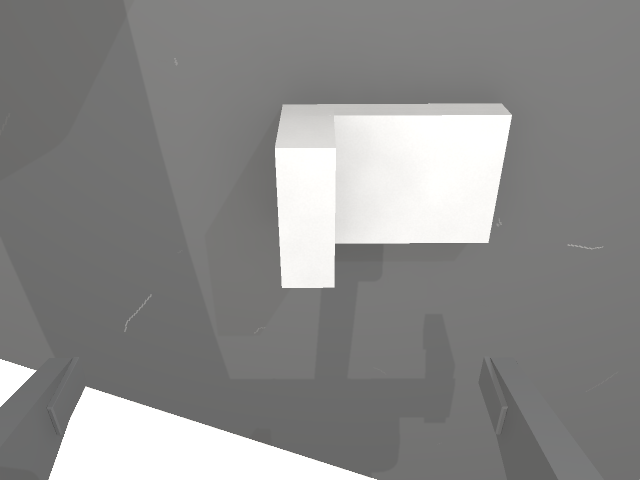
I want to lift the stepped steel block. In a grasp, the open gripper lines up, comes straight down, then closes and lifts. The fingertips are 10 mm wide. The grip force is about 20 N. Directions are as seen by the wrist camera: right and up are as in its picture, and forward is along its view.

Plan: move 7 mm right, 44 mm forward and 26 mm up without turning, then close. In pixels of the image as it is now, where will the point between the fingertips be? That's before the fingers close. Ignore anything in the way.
(311, 263)

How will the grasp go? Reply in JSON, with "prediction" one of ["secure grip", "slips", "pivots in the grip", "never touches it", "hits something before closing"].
{"prediction": "never touches it"}

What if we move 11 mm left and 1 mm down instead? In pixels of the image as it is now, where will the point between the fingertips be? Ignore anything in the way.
(240, 374)

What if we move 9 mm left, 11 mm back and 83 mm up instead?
(243, 43)

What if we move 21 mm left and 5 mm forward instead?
(208, 365)

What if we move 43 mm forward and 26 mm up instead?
(290, 263)

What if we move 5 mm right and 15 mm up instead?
(300, 312)

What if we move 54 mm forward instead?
(292, 334)

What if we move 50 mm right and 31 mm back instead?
(512, 405)
